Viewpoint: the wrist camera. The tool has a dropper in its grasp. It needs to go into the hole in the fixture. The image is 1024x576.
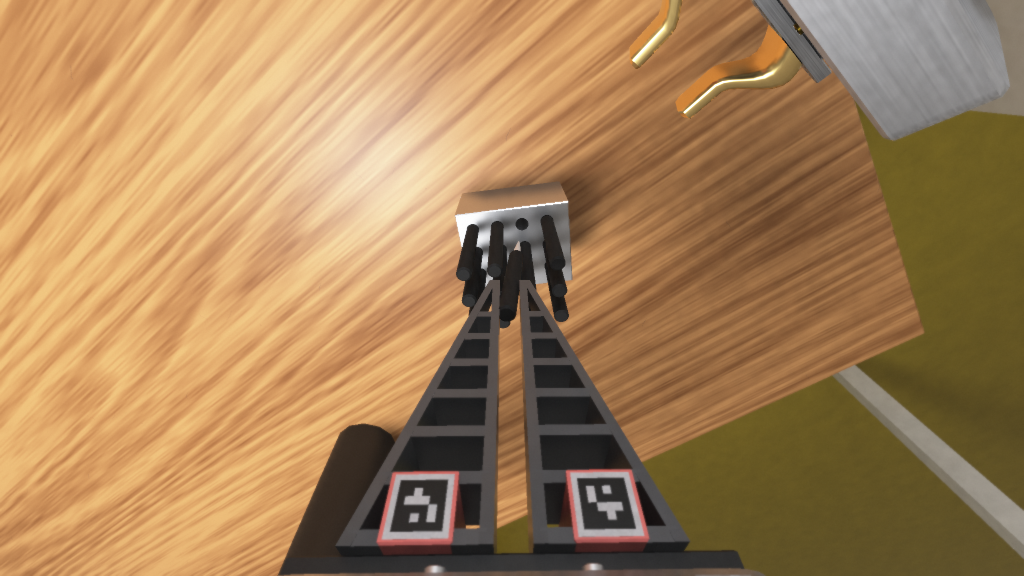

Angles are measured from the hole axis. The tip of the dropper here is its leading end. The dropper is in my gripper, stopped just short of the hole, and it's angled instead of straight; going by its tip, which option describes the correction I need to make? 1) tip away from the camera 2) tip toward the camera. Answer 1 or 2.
2
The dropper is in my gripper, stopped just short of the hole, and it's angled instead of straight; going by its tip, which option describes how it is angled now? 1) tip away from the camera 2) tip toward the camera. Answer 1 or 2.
1
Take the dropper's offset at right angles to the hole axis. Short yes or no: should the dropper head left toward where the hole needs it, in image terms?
No
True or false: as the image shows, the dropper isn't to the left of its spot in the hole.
False
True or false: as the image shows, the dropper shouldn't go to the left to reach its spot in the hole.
True
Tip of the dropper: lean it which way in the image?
Left
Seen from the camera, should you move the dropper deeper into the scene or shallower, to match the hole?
Shallower
